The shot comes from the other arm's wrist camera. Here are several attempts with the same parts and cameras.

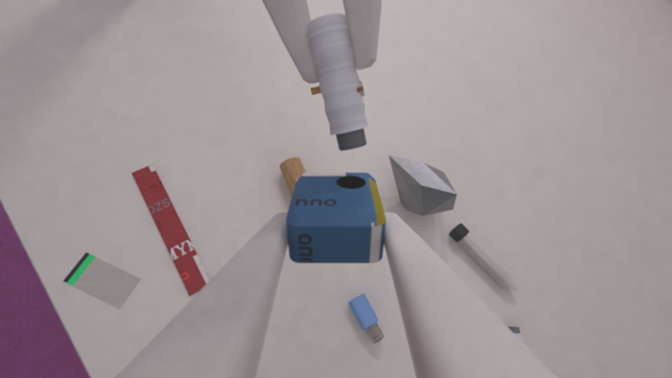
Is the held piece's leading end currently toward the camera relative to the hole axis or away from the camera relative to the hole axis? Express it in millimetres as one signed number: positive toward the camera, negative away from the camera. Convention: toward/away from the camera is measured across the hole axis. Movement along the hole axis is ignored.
-4.6
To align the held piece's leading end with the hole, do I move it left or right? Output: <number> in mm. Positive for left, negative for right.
0.4
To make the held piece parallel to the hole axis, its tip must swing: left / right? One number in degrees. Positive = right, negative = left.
-13.6
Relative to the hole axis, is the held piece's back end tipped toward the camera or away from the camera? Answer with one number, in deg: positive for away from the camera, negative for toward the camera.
12.9

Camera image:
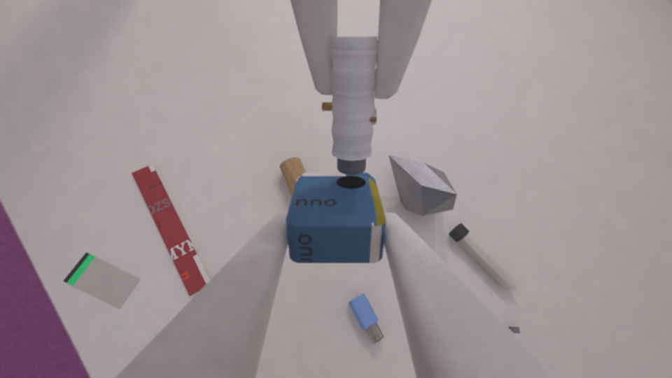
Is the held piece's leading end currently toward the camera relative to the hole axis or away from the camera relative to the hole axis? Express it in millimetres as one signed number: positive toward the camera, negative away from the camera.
0.0
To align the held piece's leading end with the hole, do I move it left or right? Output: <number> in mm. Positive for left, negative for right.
0.0
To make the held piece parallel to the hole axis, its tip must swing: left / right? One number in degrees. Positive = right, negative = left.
0.0
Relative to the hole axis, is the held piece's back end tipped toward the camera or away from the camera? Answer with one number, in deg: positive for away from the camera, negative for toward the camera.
0.0

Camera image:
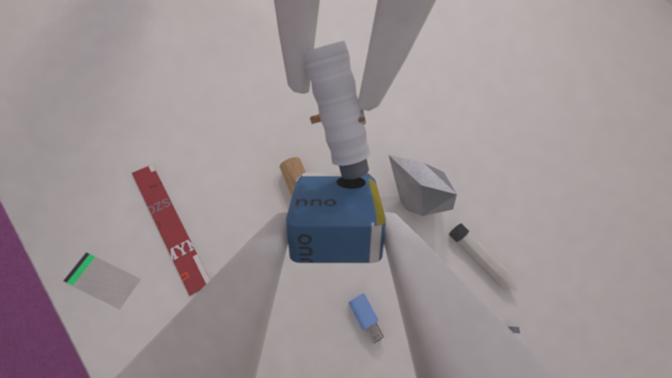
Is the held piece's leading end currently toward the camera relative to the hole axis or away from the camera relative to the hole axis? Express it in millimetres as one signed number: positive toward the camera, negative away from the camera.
0.4
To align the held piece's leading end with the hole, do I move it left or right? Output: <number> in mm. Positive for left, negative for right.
1.4
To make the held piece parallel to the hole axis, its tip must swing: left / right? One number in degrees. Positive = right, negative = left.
-14.8
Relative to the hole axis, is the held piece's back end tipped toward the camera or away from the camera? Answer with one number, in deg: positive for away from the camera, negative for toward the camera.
2.6
